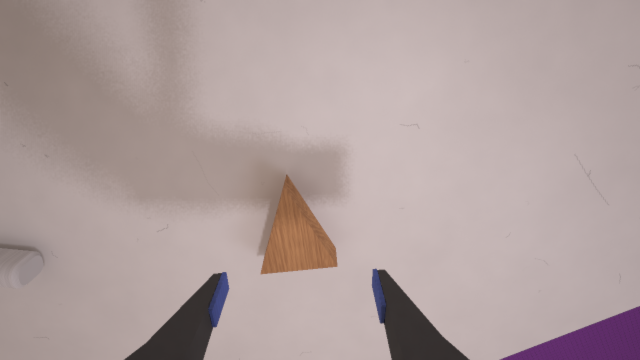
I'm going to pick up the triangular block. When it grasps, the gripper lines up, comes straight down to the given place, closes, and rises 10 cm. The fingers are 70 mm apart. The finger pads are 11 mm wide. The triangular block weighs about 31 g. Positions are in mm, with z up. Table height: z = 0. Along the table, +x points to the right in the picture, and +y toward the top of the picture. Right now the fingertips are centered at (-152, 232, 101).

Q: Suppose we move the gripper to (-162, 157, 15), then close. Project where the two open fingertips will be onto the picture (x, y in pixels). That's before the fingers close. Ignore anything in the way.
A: (251, 278) and (336, 276)

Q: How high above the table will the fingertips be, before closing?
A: 15 mm

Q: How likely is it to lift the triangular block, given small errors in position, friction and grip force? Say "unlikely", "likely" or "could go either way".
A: unlikely

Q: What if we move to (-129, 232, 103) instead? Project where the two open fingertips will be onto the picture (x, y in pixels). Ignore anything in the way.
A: (273, 282) and (419, 279)

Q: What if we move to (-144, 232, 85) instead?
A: (249, 258) and (380, 255)

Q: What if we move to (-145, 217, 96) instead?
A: (247, 295) and (382, 292)

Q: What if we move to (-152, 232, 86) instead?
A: (235, 260) and (367, 257)

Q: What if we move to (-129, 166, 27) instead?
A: (289, 279) and (380, 277)

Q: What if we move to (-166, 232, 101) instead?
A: (198, 280) and (342, 277)

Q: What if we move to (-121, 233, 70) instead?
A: (295, 240) and (418, 237)

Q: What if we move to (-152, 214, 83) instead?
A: (239, 282) and (364, 279)
